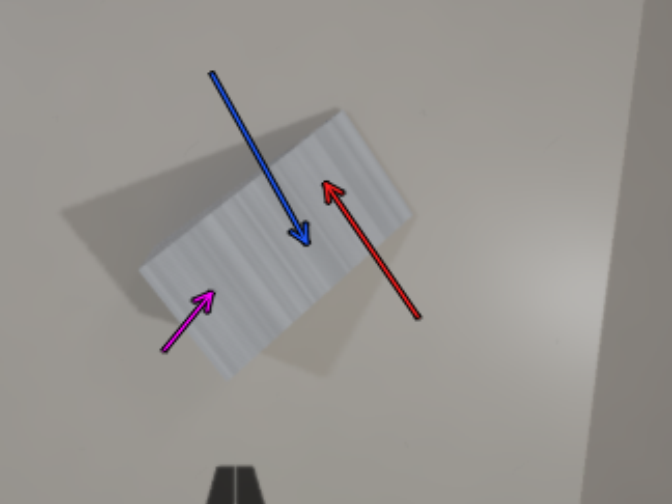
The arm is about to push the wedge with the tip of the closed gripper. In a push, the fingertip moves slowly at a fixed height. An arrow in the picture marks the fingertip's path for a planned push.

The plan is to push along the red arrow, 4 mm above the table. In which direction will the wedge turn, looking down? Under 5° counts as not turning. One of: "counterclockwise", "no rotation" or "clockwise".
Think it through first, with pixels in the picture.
The push goes from [417, 317] to [325, 183].
In the picture, it goes mostly up.
The center of mass is at [257, 256]. Projected to the push's height, it's at [255, 250].
The push's line passes right of the center of mass.
Pushing up, right of the center of mass, turns it counterclockwise.
Answer: counterclockwise
